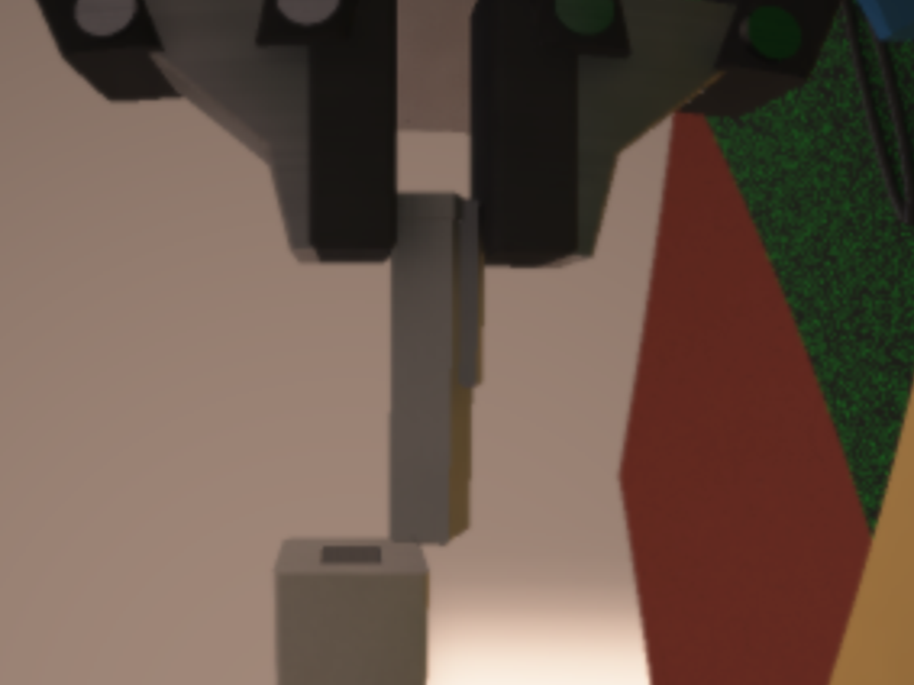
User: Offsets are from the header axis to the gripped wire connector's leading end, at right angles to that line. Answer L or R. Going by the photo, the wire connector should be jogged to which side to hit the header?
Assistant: L

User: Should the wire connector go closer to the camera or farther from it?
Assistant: Farther

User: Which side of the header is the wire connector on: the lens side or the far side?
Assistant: the lens side

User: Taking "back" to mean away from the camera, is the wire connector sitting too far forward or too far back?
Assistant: too far forward
